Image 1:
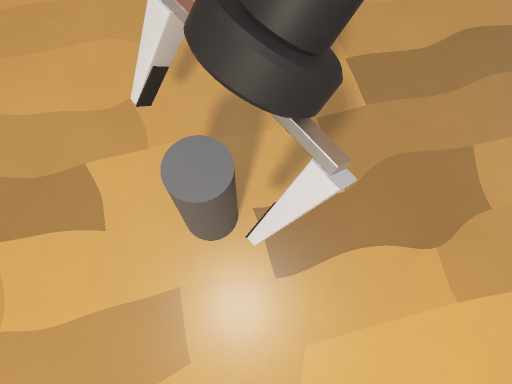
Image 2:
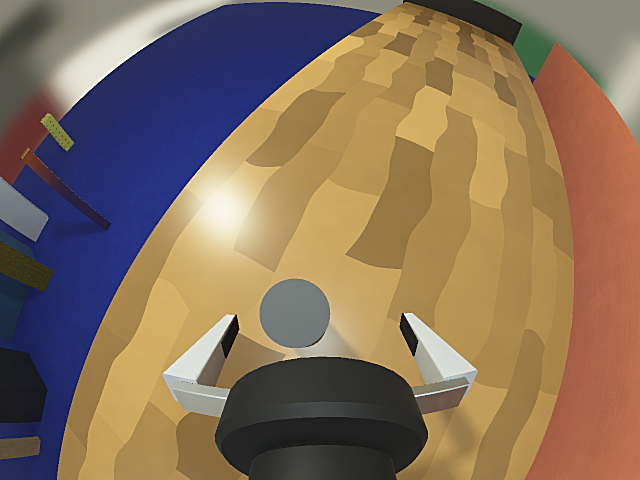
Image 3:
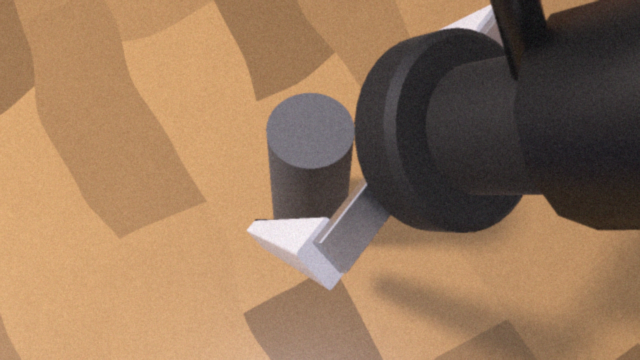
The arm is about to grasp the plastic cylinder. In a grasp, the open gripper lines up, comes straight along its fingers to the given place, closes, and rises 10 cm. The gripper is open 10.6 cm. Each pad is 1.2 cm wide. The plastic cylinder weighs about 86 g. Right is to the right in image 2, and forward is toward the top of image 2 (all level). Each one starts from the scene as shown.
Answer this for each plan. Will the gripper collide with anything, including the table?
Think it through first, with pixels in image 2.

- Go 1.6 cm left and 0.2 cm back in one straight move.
Path of the gripper's tip: [319, 324] to [294, 327]
Height above the table: 5.6 cm to 5.6 cm
Nothing is in the way.
Answer: No

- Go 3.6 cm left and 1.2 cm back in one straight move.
Path of the gripper's tip: [319, 324] to [262, 340]
Height above the table: 5.6 cm to 5.6 cm
Nothing is in the way.
Answer: No

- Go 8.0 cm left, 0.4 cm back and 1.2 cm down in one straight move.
Path of the gripper's tip: [319, 324] to [208, 325]
Height above the table: 5.6 cm to 4.5 cm
After 4.9 cm, a finger hits the plastic cylinder at [327, 321].
Answer: Yes

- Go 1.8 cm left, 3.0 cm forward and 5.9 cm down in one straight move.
Path of the gripper's tip: [319, 324] to [298, 295]
Height above the table: 5.6 cm to -0.3 cm
After 3.9 cm, the body of the gripper hits the plastic cylinder at [292, 347].
Answer: Yes

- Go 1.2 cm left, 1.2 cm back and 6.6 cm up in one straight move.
Path of the gripper's tip: [319, 324] to [288, 339]
Height above the table: 5.6 cm to 12.2 cm
Nothing is in the way.
Answer: No
